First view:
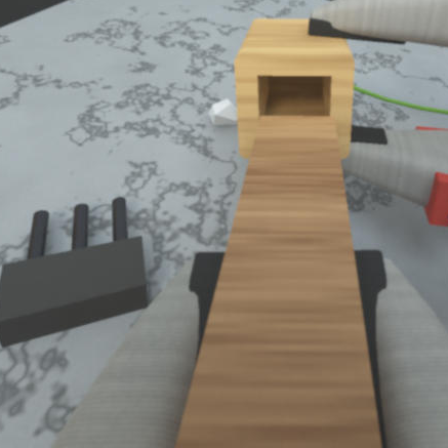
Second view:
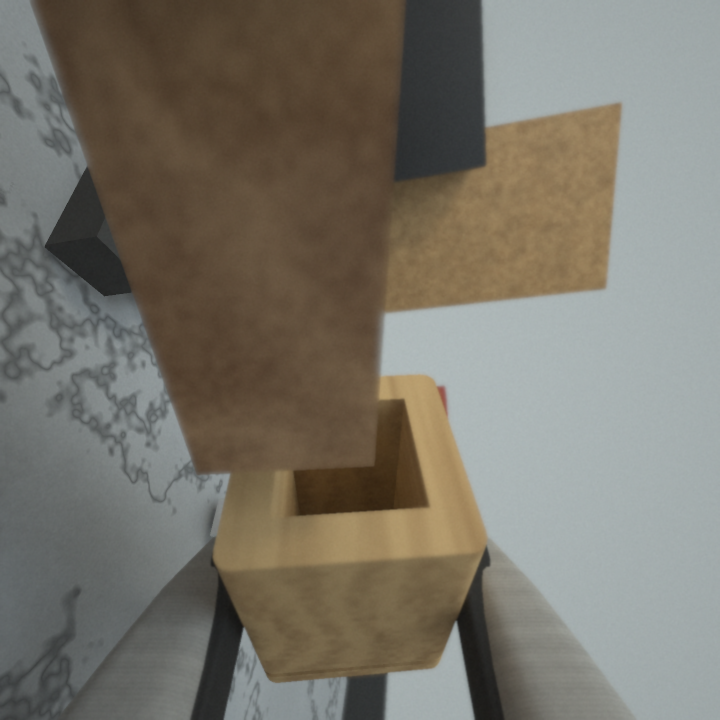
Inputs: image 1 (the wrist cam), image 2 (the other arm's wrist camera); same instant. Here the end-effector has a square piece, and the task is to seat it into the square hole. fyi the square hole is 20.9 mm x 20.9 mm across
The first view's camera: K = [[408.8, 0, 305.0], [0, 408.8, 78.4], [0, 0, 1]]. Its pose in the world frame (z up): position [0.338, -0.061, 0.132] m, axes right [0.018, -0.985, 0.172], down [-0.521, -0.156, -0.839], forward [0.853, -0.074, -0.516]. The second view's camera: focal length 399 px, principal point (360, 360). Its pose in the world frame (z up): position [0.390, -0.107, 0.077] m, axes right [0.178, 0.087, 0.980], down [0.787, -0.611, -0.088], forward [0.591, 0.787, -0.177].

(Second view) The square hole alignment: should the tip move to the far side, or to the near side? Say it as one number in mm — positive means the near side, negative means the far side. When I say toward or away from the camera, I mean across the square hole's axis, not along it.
-0.5
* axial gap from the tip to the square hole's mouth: 9.3 mm
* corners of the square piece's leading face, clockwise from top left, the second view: (233, 372), (355, 368), (367, 465), (205, 473)
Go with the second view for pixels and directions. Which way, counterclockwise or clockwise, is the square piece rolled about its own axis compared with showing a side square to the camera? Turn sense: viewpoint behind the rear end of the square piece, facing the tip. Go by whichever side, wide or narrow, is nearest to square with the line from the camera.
clockwise
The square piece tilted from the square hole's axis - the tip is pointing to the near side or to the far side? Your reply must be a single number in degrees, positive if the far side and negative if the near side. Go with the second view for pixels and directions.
-1
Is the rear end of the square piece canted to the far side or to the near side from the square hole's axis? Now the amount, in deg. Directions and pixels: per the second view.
1 deg to the far side
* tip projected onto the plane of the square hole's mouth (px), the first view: (297, 131)
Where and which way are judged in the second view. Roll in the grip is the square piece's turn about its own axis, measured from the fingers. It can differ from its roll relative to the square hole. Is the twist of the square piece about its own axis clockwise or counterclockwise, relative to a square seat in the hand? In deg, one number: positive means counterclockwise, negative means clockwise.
0
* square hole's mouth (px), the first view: (294, 109)
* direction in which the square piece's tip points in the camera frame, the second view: [-0.02, 0.80, 0.60]
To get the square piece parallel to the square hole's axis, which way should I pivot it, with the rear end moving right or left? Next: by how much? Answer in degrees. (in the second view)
1 deg left
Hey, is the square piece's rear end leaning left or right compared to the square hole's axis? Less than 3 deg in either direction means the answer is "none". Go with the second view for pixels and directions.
none
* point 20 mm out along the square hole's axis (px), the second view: (344, 341)
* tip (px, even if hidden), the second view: (292, 412)
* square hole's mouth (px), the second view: (347, 449)
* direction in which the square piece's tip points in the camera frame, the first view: [0.01, -0.34, 0.94]
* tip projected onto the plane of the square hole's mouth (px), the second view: (298, 457)
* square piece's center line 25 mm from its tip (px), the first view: (294, 204)
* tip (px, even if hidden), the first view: (297, 147)
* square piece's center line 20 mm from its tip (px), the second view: (276, 273)
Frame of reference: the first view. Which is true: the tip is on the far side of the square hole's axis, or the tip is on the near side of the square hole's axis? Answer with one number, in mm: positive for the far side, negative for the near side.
7.3
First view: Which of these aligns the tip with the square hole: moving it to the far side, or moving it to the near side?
near side
